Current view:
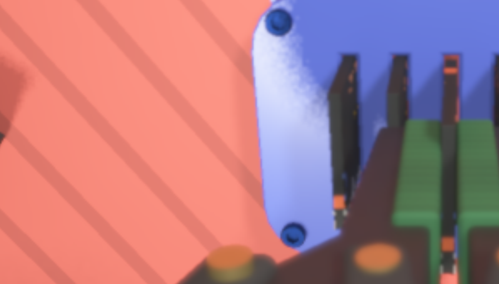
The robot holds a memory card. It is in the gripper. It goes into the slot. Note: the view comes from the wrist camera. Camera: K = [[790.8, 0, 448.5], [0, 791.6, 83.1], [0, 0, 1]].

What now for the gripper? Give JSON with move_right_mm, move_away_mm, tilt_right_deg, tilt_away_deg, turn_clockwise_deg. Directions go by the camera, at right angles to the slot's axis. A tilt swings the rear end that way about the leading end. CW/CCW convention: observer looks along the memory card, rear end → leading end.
{"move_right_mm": 0.0, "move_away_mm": 0.2, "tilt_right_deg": 1, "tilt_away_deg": 0, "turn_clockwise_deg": 0}
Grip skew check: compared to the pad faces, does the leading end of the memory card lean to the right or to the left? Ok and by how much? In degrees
right, 0.9 degrees
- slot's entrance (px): [451, 120]
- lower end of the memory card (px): [451, 121]
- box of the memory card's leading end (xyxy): [445, 58, 457, 181]
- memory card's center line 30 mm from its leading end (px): [448, 196]
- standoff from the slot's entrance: 0.10 cm
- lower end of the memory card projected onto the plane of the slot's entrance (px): [451, 119]
